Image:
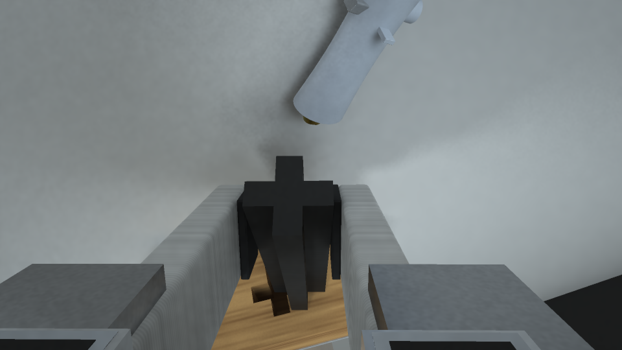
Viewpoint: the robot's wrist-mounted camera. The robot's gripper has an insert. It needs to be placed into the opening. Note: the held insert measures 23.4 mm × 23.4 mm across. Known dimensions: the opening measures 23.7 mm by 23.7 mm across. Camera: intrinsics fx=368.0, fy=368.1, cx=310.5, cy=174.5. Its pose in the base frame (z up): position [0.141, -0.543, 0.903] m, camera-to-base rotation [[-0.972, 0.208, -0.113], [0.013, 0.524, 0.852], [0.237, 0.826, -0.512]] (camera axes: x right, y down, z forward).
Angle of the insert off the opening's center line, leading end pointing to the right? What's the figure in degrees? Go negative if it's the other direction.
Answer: 0

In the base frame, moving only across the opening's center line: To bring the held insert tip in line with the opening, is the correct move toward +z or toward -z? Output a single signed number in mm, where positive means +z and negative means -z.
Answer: -0.5

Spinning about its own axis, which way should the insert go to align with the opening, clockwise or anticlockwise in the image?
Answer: It should go anticlockwise.

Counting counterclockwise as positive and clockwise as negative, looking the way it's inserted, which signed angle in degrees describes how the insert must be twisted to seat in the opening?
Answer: 13°

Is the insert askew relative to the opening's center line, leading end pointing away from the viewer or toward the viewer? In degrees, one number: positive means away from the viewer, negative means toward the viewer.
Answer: 1

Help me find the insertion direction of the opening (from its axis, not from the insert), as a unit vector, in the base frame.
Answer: [0.00, 1.00, 0.00]

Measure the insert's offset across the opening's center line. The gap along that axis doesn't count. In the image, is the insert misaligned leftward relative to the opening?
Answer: No

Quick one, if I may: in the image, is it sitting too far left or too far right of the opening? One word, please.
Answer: right

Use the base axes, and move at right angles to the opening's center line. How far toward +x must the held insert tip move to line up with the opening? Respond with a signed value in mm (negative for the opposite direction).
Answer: 10.8

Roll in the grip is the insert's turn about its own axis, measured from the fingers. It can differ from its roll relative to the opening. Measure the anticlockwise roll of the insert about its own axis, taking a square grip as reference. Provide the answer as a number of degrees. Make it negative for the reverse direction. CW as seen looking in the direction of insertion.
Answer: 1

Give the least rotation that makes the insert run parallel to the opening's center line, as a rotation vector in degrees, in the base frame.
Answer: [1, 0, 0]
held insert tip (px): (299, 284)
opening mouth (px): (277, 288)
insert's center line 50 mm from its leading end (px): (295, 246)
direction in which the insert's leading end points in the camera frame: [0.01, 0.52, 0.86]
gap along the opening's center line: 0.3 mm
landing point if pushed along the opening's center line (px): (299, 284)
